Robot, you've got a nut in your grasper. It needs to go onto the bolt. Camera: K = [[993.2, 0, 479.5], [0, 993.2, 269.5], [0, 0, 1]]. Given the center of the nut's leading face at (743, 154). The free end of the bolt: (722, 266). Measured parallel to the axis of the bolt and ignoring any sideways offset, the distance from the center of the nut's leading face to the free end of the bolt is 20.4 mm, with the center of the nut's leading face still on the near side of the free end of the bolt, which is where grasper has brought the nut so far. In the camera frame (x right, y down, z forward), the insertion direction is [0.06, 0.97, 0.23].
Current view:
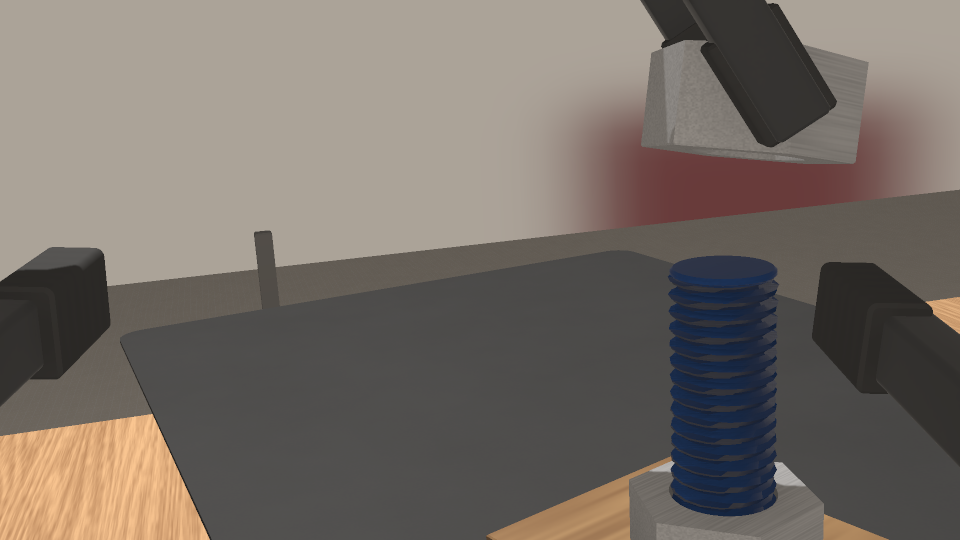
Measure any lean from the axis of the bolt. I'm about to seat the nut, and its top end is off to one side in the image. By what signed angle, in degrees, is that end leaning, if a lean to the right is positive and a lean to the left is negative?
7°

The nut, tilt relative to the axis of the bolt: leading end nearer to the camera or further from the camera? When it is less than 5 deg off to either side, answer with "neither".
Nearer

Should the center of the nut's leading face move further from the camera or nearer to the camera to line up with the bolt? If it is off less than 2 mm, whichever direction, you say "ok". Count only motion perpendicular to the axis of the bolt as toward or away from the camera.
ok
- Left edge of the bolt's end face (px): (672, 266)
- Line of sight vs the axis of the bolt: 76 deg
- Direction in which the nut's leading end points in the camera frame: [-0.10, 0.99, 0.09]
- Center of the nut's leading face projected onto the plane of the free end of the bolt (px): (743, 267)
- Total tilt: 12 deg
